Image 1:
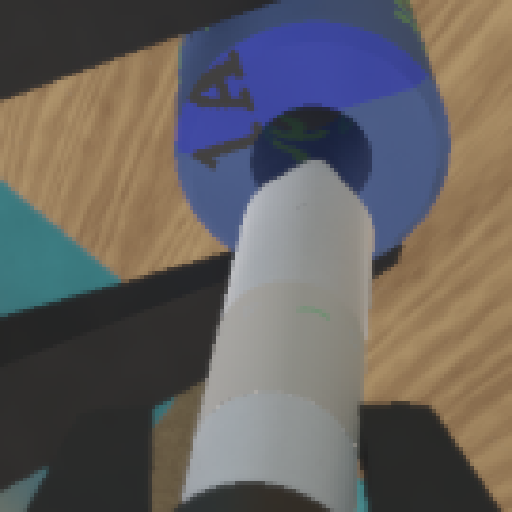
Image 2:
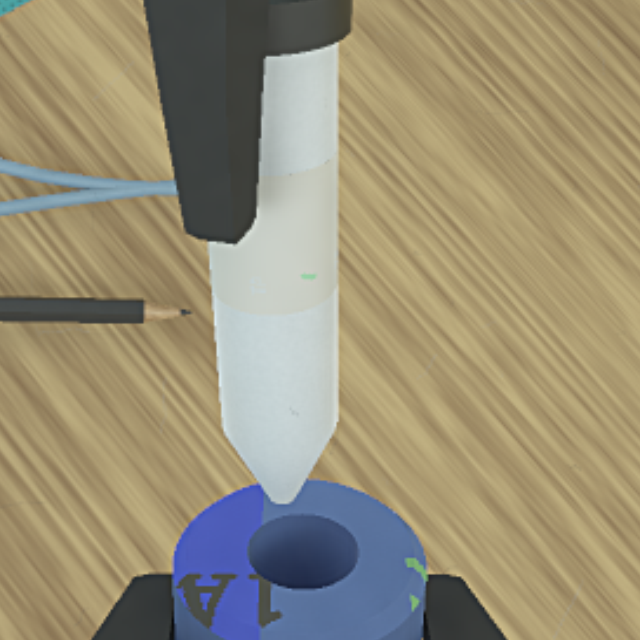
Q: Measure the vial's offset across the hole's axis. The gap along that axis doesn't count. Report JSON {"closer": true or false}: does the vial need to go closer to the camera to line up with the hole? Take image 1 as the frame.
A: {"closer": false}

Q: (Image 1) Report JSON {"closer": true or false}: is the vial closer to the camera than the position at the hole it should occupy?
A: {"closer": true}

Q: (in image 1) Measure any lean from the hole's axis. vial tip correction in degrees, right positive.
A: -7.9
